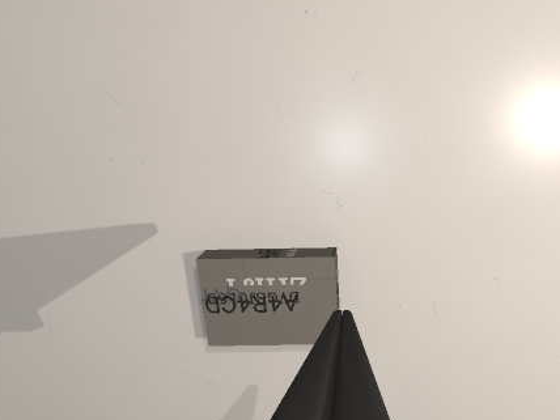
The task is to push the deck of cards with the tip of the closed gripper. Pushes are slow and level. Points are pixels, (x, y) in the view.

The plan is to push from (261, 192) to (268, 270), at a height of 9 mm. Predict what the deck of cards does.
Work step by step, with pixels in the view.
In the view, it goes mostly down.
The center of mass is at (272, 297).
The push's line passes through the center of mass.
Pushing down, through the center of mass, slides it with almost no turn.
Answer: It slides along with almost no turn.
